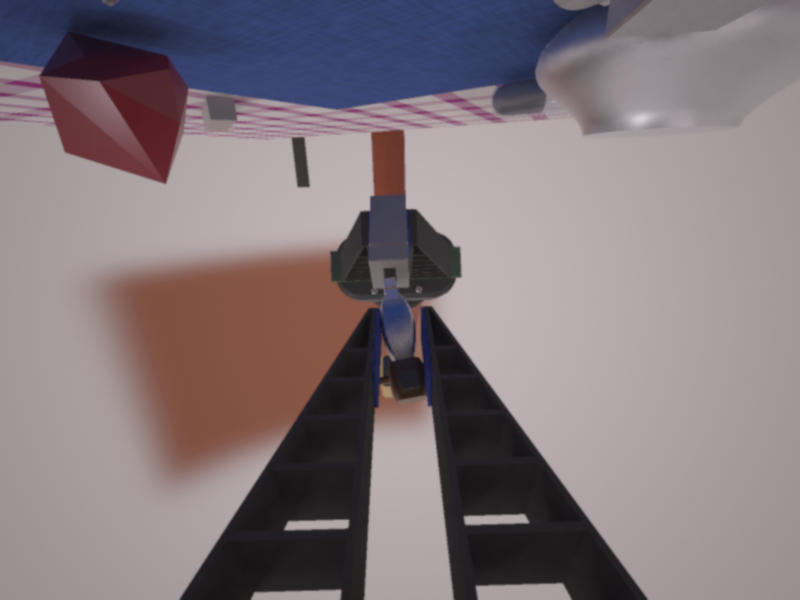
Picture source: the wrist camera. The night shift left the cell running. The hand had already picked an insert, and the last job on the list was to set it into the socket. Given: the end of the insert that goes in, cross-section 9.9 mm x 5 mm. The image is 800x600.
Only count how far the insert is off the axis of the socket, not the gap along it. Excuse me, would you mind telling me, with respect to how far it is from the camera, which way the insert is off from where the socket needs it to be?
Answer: Too far from the camera

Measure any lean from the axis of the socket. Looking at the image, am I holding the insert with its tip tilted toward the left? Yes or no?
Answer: Yes

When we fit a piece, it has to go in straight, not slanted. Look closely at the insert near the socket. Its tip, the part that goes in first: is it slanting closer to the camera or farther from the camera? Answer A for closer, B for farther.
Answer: A
